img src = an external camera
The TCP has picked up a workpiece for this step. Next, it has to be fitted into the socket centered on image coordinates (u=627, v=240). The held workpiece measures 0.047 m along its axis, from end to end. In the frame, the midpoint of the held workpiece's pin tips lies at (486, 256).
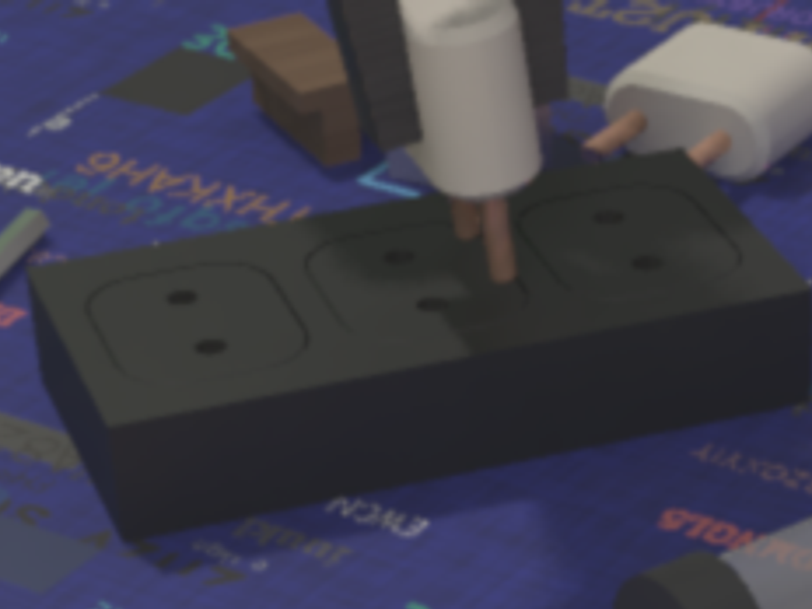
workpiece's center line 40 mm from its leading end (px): (448, 34)
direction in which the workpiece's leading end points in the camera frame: [0.15, 0.76, 0.64]
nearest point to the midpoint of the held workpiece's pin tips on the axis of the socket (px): (627, 229)
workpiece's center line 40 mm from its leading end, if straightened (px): (477, 30)
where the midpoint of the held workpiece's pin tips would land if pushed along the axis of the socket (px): (487, 266)
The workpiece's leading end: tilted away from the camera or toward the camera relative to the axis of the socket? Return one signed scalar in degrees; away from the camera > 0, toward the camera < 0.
0
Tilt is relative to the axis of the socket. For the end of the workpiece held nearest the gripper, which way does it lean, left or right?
left
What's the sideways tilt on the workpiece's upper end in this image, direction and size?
Left, 7°
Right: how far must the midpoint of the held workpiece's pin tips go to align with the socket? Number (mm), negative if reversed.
24
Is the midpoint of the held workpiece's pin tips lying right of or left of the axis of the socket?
left
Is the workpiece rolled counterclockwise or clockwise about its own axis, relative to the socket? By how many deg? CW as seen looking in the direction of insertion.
0 degrees
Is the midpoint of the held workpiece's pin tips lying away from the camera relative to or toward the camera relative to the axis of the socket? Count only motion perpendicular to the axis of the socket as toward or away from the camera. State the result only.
toward
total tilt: 7 degrees
